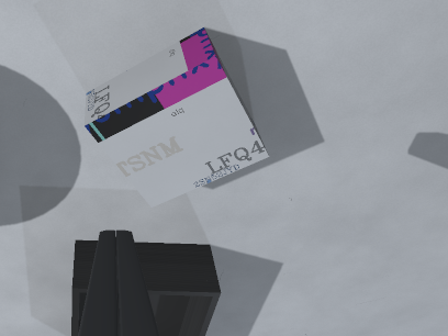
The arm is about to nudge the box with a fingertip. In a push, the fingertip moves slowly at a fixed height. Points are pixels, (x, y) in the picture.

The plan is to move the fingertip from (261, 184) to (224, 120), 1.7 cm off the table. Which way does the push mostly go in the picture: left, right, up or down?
up

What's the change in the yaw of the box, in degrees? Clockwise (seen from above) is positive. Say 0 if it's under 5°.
-28
